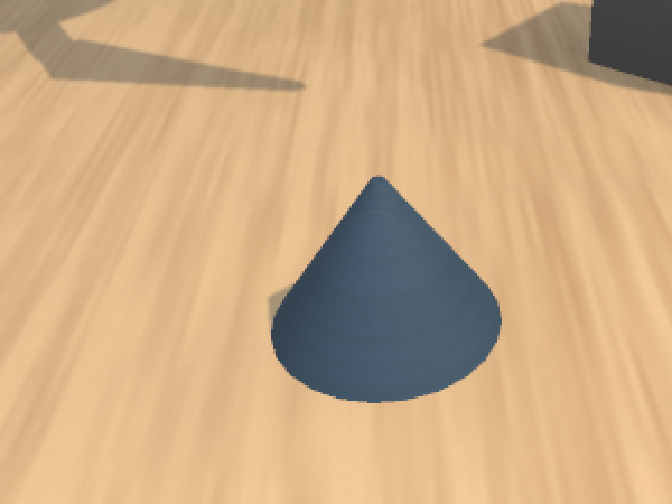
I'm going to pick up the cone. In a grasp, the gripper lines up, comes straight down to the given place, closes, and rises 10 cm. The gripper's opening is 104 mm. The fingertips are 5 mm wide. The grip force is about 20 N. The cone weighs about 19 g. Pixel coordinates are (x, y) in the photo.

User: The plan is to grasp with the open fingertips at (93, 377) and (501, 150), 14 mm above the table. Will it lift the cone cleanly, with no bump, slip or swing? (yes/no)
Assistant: no
